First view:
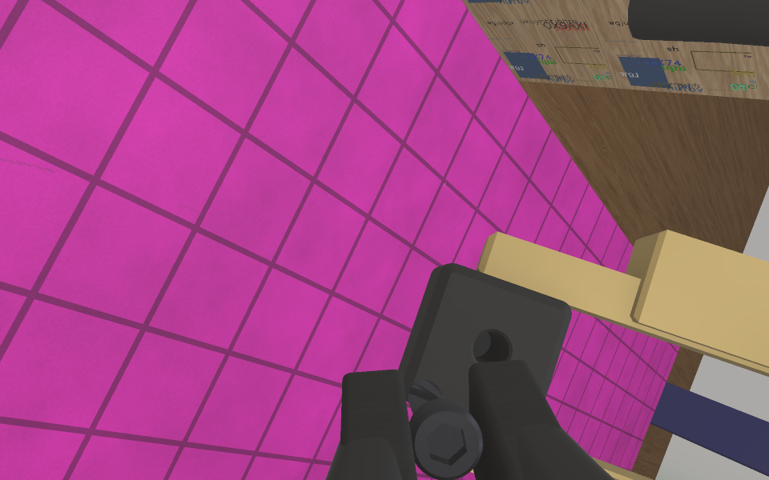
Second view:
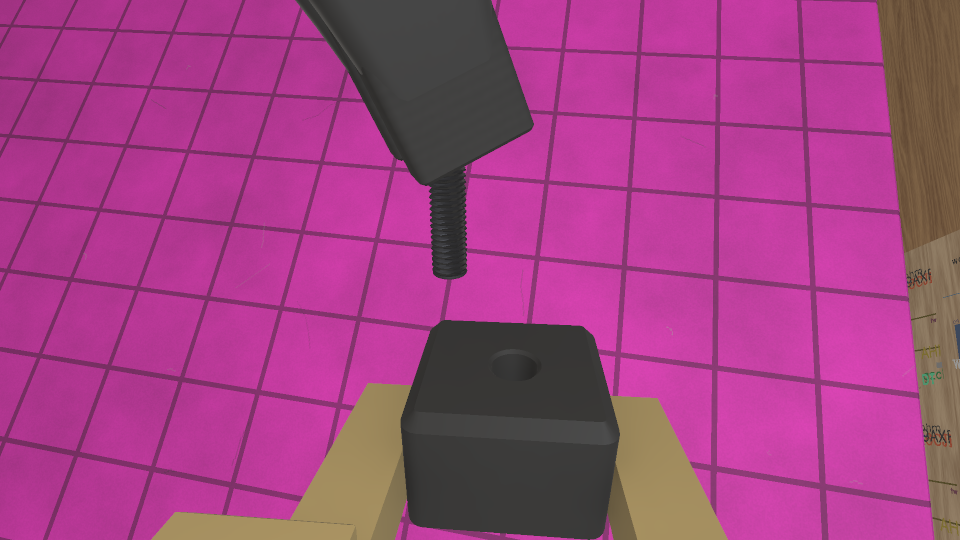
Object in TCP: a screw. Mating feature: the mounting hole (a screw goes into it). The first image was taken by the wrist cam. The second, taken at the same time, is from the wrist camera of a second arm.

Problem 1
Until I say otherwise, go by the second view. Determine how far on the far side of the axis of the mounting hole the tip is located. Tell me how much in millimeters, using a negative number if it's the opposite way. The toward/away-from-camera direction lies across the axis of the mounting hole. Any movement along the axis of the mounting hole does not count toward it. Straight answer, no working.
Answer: 12
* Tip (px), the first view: [424, 396]
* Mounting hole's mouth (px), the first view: [491, 350]
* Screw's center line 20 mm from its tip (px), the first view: [436, 421]
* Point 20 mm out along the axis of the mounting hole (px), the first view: [516, 363]
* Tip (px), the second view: [449, 272]
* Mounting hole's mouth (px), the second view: [514, 364]
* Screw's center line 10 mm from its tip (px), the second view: [448, 216]
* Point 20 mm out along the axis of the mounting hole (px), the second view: [519, 243]
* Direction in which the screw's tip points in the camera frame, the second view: [0.00, 0.91, 0.41]
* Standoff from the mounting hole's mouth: 10 mm
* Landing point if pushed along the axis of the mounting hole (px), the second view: [451, 324]
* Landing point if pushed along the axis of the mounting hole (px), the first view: [419, 386]
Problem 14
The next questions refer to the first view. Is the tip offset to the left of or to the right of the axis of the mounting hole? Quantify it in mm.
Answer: 14 mm left
